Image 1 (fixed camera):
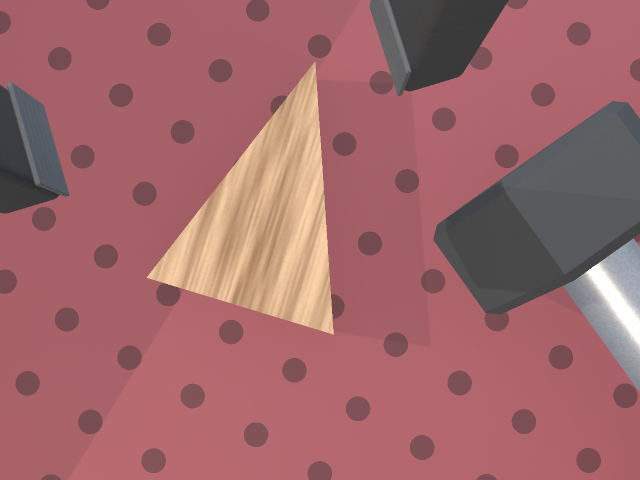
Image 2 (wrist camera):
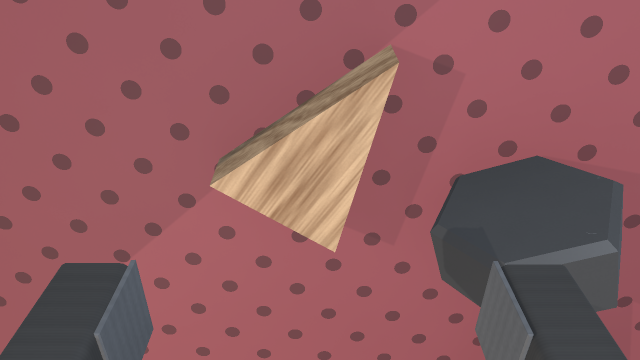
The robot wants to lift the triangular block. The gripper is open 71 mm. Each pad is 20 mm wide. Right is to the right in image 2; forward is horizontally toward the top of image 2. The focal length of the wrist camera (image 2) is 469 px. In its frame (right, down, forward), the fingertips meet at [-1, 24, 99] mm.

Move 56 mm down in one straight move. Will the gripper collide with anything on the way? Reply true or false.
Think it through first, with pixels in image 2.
Path of the gripper's tip: [314, 296] to [315, 164]
Height above the table: 102 mm to 47 mm
Nothing is in the way.
Answer: false
